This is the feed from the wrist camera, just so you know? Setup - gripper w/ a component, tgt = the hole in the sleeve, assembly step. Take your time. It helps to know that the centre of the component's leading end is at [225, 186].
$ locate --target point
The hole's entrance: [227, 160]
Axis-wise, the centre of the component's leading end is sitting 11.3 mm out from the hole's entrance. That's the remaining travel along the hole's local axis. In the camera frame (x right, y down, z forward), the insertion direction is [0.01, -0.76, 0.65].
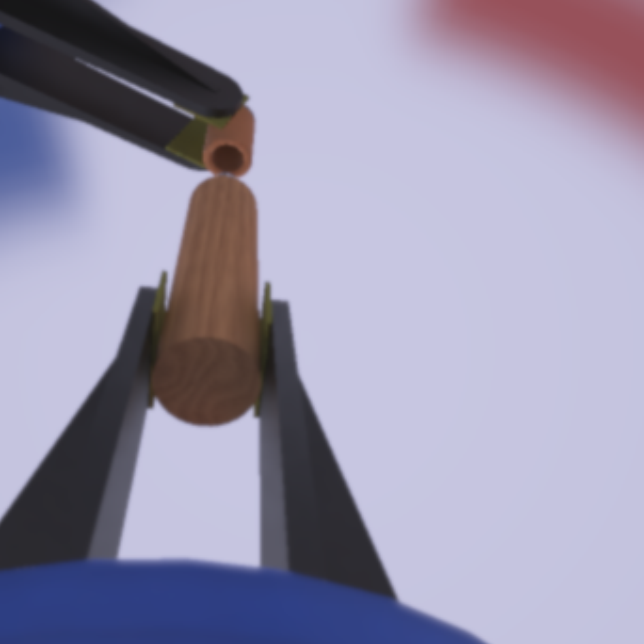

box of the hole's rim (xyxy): [211, 146, 244, 173]
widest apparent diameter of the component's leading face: 30 px
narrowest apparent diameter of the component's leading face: 28 px
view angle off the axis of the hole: 36°
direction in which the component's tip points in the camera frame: [-0.05, -0.51, 0.86]
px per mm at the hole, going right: 3.0
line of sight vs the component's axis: 19°
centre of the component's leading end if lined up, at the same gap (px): [225, 180]
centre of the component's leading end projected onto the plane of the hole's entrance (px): [227, 165]

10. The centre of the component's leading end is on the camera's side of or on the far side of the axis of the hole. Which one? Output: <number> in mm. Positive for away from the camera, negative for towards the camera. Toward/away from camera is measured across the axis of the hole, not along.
+2.3

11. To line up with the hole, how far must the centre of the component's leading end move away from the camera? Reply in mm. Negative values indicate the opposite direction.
-2.3

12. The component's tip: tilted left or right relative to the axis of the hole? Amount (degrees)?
0°

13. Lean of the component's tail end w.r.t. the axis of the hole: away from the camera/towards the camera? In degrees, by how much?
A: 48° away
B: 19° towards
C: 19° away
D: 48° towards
B

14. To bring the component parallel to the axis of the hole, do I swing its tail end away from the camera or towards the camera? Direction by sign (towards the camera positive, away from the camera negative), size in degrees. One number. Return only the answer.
-19
